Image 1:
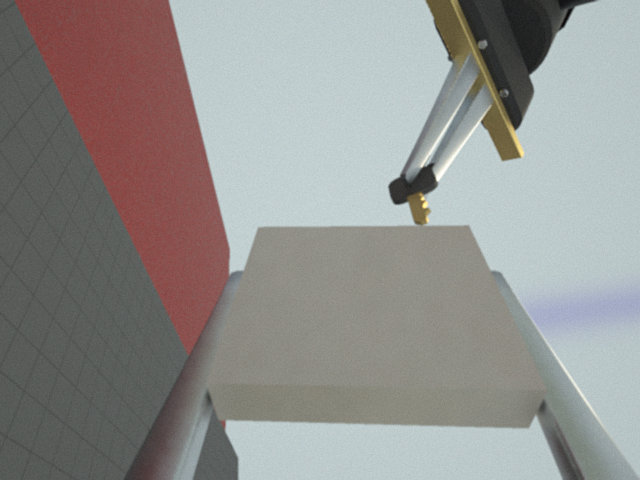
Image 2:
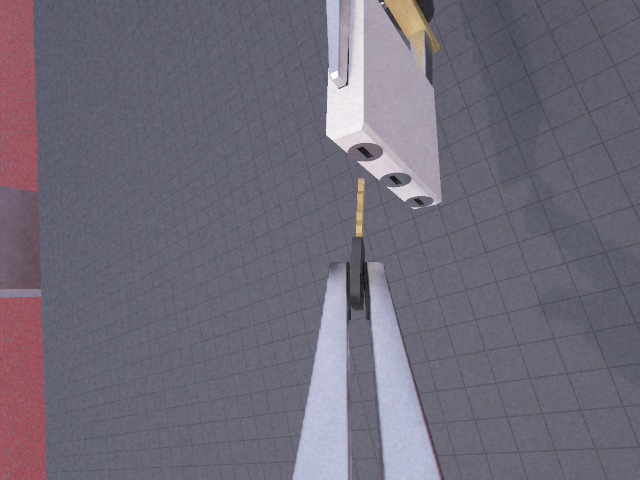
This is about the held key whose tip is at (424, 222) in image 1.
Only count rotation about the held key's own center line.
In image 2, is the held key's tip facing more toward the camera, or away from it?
away
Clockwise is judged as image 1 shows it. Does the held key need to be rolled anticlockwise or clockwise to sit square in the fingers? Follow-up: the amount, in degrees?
anticlockwise, 6.5°
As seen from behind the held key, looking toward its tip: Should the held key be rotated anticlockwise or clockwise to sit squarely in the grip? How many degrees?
clockwise, 6.5°
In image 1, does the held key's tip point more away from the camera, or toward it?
toward
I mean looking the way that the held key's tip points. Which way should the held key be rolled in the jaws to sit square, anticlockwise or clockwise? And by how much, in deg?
clockwise, 6.5°
